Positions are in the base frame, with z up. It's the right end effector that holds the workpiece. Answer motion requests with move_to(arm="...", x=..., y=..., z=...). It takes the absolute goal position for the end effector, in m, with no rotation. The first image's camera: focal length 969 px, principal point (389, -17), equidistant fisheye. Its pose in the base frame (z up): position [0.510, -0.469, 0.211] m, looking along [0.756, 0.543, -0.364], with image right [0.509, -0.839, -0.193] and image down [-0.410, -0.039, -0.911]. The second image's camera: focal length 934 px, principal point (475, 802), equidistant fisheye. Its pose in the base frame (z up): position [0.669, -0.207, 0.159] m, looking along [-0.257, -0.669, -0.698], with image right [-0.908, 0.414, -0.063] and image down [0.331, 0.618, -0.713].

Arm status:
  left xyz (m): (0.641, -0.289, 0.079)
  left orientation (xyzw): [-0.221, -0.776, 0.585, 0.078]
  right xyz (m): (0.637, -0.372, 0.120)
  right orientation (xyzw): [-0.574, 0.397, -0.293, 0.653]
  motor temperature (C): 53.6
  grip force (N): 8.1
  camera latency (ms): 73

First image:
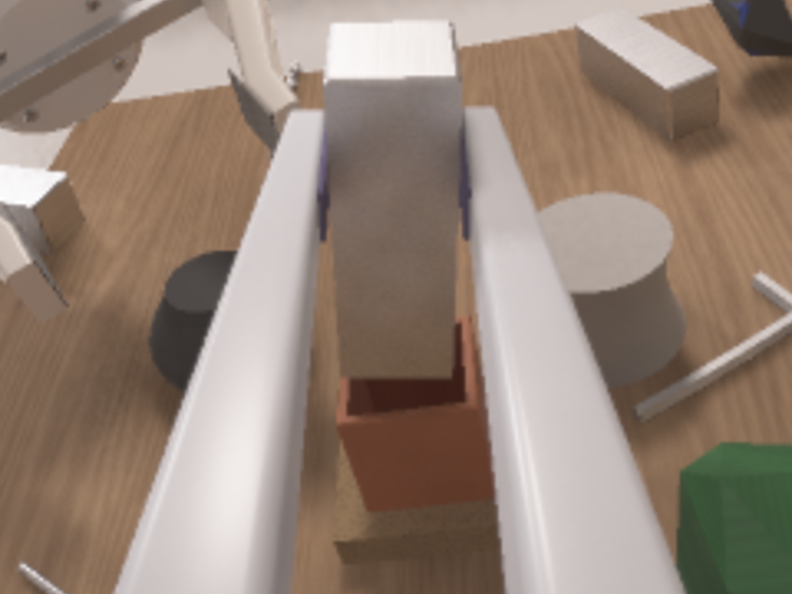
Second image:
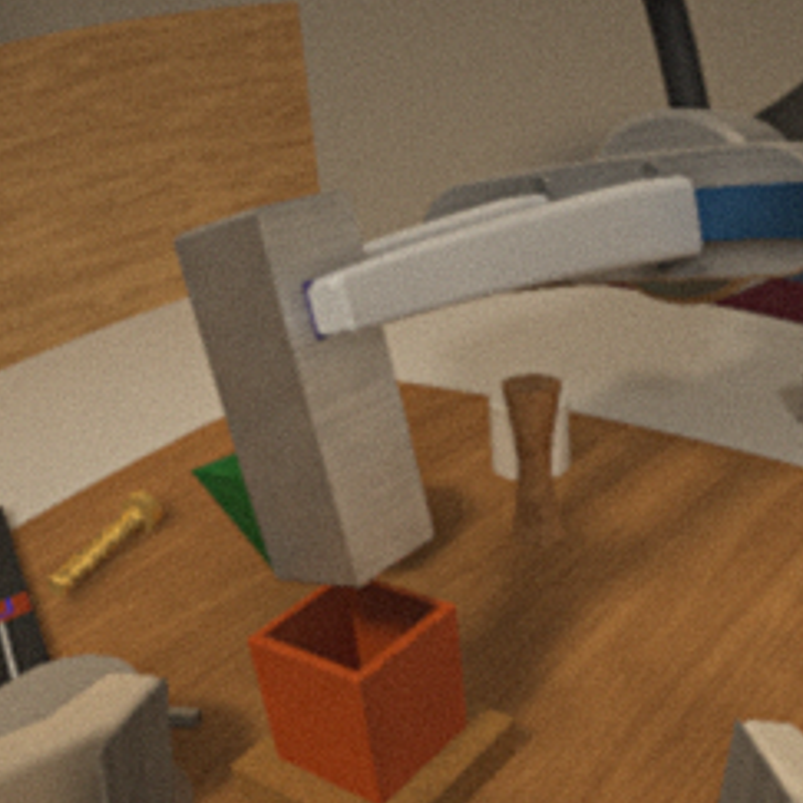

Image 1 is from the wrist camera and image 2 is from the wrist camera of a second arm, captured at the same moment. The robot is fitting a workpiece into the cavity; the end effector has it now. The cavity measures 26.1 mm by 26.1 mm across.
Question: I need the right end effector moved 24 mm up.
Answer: move_to(arm="right", x=0.637, y=-0.372, z=0.144)
